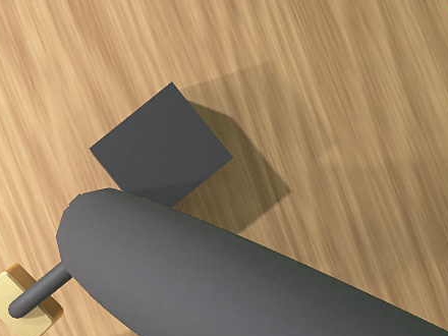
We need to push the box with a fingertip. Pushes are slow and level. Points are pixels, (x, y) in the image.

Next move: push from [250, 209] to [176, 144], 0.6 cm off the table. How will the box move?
It slides, and turns counterclockwise by about 20° (seen from above).
